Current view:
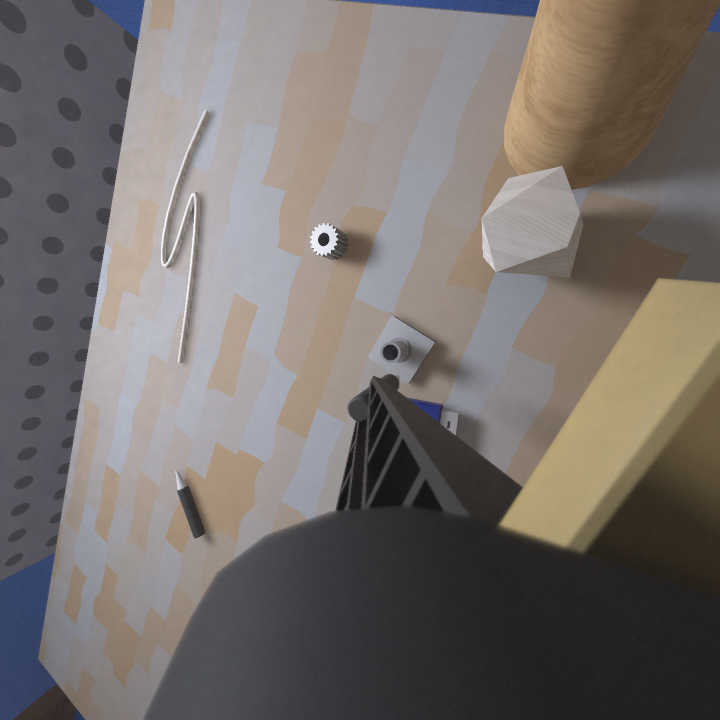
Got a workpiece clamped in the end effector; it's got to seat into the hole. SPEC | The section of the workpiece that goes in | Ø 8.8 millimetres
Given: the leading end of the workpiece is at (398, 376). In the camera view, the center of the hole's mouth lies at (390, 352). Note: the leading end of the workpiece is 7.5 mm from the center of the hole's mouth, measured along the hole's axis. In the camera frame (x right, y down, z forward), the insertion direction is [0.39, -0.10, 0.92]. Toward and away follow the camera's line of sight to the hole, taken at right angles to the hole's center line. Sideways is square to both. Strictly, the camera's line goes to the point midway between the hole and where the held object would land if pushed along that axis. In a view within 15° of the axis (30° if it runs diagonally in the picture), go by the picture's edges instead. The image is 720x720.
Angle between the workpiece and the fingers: 22°
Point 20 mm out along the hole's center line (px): (379, 355)
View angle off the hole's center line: 18°
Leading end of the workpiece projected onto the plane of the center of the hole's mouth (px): (401, 374)
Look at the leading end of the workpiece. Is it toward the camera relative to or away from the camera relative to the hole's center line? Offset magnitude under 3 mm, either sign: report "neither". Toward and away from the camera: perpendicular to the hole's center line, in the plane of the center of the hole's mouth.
neither
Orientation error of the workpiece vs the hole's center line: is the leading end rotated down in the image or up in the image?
Up
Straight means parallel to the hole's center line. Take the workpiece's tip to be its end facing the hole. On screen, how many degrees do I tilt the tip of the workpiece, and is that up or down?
4°, down
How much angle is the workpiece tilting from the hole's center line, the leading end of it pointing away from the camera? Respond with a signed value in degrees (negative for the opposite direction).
1
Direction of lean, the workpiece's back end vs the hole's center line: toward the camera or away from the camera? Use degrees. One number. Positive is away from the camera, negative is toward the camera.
-1
